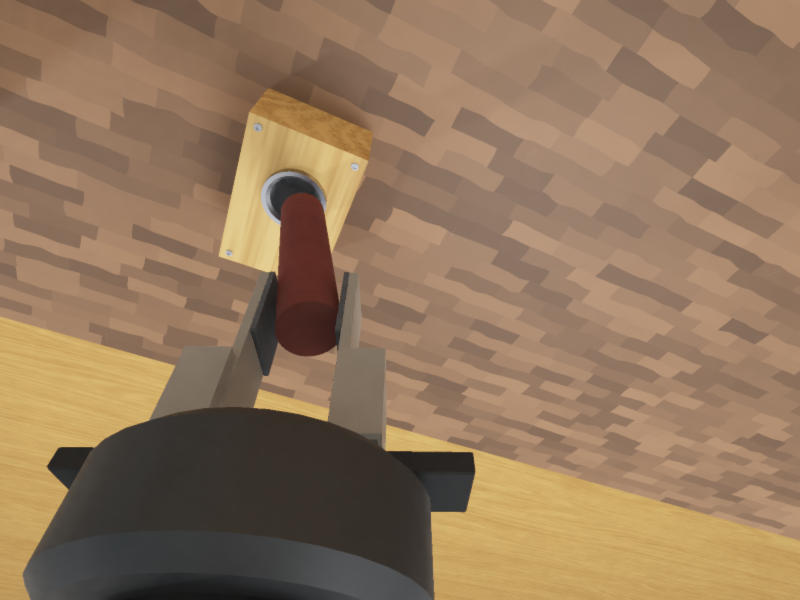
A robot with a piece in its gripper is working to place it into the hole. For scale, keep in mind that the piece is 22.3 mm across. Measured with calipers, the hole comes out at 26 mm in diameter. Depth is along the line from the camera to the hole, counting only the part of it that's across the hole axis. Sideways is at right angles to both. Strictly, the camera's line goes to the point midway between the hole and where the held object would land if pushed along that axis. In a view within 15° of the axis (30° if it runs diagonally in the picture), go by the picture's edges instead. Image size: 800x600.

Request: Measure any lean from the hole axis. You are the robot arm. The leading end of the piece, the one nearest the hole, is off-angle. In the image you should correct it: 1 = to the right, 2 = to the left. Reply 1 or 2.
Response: 1
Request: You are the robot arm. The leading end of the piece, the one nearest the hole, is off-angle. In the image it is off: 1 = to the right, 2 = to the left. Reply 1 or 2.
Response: 2
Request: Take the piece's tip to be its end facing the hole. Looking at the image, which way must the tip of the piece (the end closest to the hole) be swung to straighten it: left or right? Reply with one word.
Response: right
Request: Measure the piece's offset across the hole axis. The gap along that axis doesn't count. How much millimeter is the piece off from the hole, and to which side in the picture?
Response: 6.5 mm to the right
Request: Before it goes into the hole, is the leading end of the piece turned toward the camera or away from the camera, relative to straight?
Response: away
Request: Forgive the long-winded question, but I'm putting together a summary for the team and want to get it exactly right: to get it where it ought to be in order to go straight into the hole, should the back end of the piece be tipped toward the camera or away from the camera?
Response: Away
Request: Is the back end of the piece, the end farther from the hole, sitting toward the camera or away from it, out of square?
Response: Toward the camera
